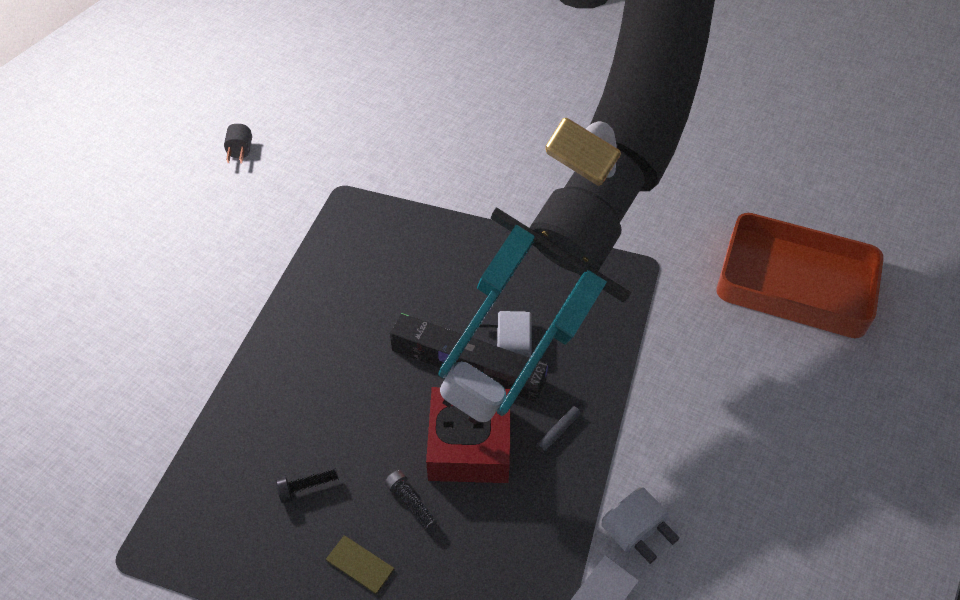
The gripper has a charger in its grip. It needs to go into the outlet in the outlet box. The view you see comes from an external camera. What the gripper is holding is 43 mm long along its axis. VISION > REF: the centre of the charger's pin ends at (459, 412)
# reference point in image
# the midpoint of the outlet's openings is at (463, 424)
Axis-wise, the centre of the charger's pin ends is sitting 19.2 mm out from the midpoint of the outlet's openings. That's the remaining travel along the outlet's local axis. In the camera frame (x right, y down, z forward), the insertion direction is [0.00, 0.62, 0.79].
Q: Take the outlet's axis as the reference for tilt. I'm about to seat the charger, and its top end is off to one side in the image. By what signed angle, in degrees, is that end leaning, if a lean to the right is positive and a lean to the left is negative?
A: 19°

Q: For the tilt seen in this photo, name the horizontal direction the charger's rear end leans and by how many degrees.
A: Right, 19°

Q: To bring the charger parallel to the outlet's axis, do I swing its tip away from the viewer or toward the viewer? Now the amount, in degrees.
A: 1° toward

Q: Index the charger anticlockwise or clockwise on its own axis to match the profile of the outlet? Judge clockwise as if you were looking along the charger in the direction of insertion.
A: anticlockwise

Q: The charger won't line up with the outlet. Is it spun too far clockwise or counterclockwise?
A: It's spun 25° too far clockwise.
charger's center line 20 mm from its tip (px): (468, 398)
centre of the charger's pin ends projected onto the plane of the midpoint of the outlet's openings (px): (460, 425)
